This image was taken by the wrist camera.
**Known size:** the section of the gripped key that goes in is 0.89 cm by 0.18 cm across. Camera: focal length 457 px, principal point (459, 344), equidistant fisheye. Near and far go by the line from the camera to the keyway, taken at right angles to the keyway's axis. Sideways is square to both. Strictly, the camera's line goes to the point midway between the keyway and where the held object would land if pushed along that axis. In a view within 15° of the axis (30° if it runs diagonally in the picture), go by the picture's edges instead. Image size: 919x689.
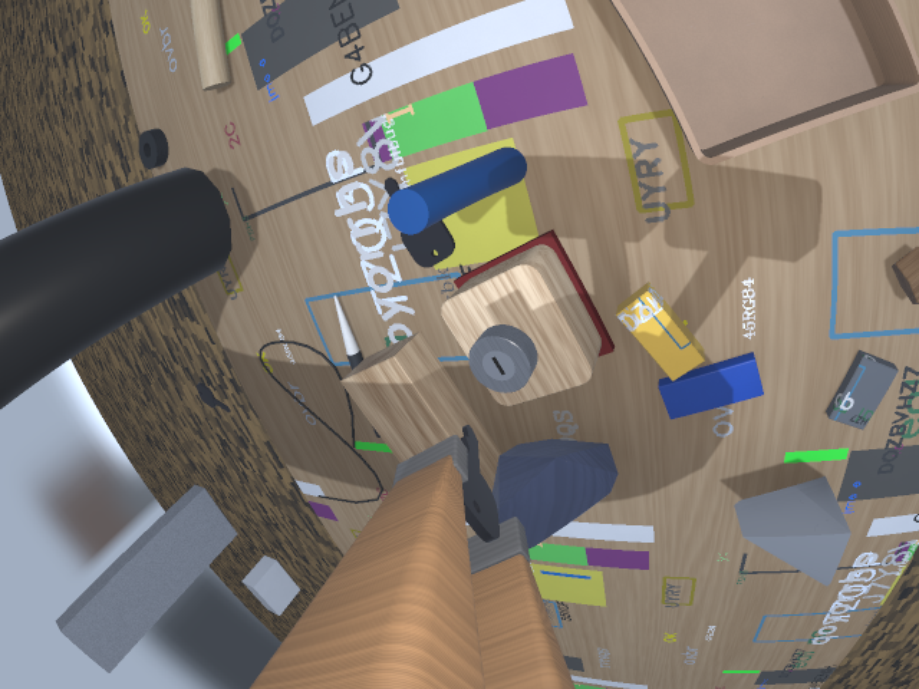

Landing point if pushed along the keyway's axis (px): (508, 365)
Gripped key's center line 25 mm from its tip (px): (470, 466)
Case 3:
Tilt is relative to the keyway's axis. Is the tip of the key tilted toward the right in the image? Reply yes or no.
no
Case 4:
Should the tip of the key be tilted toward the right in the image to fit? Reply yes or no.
yes
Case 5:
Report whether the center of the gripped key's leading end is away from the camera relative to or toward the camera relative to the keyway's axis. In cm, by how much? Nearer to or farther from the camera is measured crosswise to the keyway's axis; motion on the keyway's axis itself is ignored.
0.31 cm toward
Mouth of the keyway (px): (498, 366)
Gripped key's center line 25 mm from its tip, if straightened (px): (437, 476)
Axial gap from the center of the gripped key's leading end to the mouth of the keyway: 4.30 cm
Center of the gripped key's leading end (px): (468, 428)
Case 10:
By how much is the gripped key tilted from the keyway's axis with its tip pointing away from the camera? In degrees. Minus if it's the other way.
24
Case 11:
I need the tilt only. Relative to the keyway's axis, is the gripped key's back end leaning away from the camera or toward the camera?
Toward
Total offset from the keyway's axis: 0.48 cm
